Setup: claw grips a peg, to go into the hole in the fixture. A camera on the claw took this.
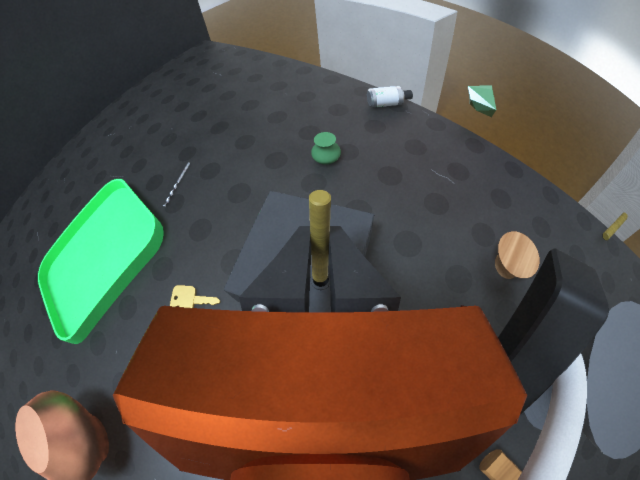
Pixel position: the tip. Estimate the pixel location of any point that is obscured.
(319,276)

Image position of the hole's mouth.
(320,279)

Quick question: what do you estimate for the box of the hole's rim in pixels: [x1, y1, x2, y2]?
[312, 271, 328, 286]

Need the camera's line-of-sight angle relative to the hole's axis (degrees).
20.4°

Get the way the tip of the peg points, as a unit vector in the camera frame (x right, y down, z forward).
[0.00, 0.60, 0.80]

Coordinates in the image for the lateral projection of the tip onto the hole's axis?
(319,275)

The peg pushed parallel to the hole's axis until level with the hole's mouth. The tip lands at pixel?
(320,279)

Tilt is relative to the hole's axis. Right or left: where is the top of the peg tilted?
right

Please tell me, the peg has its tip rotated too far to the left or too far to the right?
Too far to the left.

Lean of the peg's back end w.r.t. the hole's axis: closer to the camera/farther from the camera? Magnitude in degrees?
farther, 7.8°
